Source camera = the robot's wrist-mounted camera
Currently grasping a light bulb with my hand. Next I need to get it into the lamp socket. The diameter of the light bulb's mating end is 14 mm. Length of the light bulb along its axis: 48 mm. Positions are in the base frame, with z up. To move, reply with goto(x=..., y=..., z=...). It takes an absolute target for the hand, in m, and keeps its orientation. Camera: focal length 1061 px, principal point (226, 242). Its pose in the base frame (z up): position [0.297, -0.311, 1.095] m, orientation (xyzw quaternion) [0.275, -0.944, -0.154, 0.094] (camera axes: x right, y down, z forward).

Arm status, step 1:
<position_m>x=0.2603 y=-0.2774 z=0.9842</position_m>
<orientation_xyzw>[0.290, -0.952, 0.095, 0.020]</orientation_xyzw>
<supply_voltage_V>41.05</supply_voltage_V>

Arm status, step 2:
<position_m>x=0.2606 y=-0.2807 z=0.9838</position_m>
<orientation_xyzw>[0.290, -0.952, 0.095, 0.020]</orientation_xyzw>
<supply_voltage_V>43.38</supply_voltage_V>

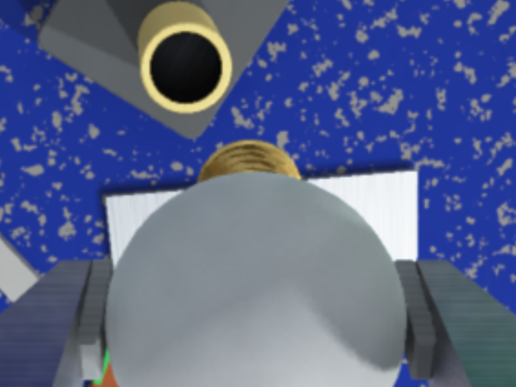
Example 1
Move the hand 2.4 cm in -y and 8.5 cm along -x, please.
goto(x=0.1756, y=-0.3047, z=0.9838)
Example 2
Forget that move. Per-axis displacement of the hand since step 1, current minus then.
x=0.0003 y=-0.0033 z=-0.0004
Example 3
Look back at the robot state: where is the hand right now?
x=0.2606 y=-0.2807 z=0.9838
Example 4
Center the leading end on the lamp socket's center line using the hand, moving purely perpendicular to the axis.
goto(x=0.2648, y=-0.2797, z=0.9838)
